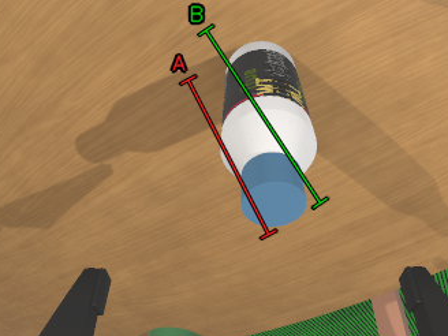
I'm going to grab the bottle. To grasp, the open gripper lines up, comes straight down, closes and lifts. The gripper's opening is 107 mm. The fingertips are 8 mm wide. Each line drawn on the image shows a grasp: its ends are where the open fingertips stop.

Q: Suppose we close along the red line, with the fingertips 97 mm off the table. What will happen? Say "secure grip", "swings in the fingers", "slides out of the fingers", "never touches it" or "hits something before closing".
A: slides out of the fingers
